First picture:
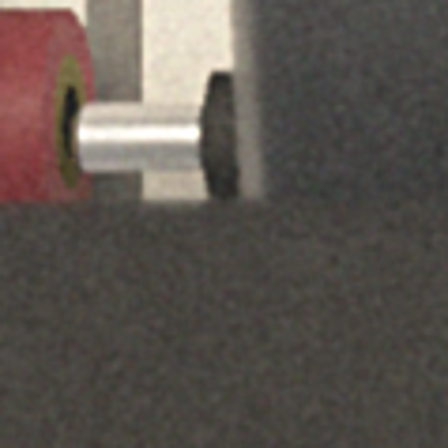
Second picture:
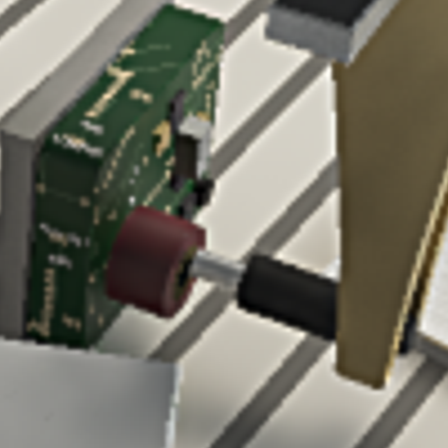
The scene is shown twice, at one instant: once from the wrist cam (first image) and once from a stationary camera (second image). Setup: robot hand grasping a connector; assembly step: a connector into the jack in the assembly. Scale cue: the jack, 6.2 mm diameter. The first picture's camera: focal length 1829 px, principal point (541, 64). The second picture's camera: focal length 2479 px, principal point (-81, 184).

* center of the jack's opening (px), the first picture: (70, 121)
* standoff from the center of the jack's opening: 1.2 mm
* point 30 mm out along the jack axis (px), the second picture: (335, 328)
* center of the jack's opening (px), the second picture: (184, 273)
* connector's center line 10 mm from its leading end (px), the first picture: (201, 137)
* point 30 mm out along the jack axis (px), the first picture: (436, 117)
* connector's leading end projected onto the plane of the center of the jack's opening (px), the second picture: (186, 259)

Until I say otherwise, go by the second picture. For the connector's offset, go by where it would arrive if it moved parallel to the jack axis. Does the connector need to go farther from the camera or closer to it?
Farther from the camera, by 2.2 mm.
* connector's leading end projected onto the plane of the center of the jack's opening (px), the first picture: (61, 138)
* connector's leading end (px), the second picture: (192, 261)
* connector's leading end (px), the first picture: (77, 138)
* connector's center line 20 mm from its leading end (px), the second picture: (293, 296)
